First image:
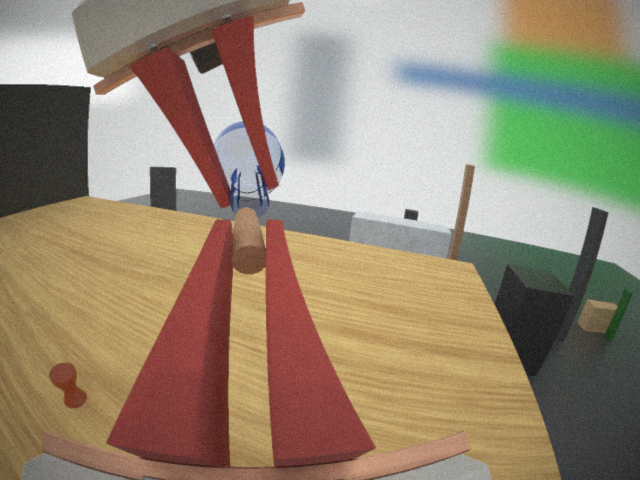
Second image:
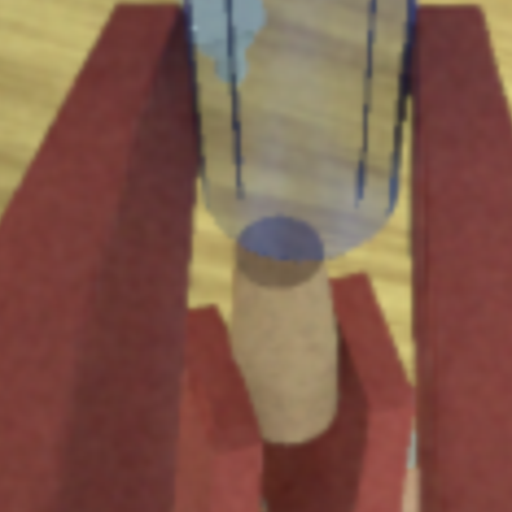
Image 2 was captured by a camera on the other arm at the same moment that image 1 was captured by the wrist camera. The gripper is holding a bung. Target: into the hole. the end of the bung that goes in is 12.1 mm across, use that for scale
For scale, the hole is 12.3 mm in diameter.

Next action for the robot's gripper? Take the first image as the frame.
Move the bung 2.2 mm right and 0.7 mm closer to the camera. Then guide it straight in.
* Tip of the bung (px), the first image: [246, 216]
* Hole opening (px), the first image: [250, 203]
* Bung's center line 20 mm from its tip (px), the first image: [248, 241]
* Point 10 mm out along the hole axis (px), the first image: [250, 213]
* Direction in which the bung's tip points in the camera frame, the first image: [-0.25, -0.54, 0.80]
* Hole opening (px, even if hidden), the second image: [300, 181]
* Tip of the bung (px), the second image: [279, 251]
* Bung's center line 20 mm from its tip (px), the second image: [283, 349]
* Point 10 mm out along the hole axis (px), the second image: [301, 241]
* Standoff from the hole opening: 12.0 mm
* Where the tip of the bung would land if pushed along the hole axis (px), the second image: [276, 180]
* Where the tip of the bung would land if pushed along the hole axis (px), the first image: [245, 205]
